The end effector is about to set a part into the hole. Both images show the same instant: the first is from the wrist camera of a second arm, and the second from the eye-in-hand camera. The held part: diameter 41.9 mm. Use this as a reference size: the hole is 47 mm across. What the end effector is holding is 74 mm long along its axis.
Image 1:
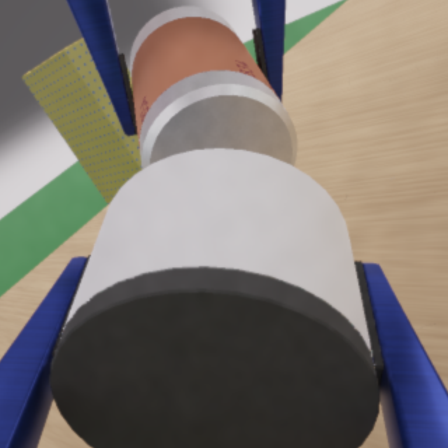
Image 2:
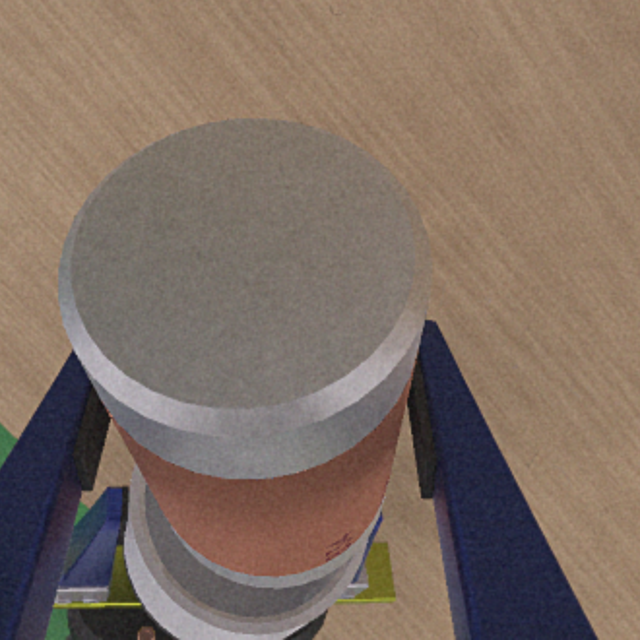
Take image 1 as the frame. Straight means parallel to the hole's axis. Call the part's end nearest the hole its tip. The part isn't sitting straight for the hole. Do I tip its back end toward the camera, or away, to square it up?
Toward
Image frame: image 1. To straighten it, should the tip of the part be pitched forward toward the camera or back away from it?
The tip should be pitched back away from the camera.
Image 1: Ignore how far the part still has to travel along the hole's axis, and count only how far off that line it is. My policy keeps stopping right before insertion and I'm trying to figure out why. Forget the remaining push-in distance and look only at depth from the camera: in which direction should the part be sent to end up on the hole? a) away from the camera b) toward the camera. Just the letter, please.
a
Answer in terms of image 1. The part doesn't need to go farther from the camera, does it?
Yes, it does.
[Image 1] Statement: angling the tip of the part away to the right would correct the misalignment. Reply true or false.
false
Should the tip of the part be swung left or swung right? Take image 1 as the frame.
It should be swung left.
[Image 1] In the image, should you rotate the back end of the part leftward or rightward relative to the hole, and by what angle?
Rightward, 14°
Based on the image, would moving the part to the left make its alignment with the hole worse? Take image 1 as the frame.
Yes
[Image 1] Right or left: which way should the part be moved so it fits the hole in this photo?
right
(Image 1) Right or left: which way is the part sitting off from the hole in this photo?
left
